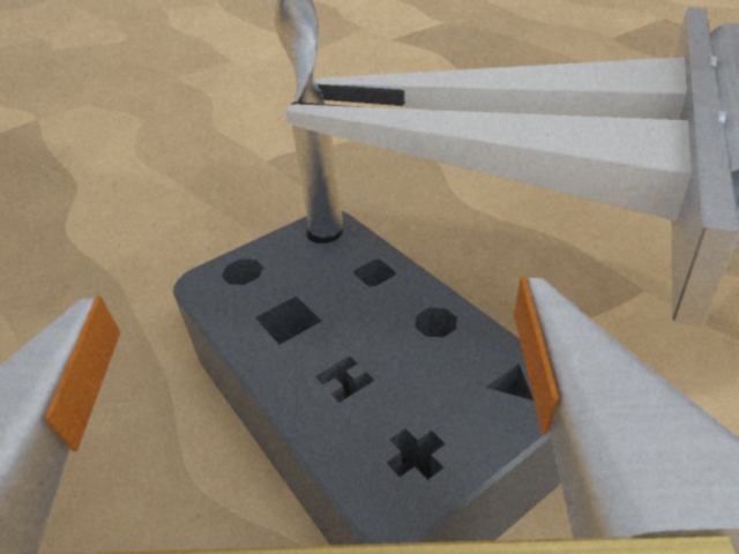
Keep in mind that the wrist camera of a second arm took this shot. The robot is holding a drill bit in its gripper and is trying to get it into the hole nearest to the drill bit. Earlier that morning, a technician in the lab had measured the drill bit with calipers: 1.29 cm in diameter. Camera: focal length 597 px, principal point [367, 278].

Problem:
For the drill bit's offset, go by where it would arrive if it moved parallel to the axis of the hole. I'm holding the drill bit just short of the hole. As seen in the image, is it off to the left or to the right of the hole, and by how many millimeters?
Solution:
To the right, 1.0 mm
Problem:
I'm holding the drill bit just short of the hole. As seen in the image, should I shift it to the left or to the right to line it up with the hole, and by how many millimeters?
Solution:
To the left, 1.0 mm
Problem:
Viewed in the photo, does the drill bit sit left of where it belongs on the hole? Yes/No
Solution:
No
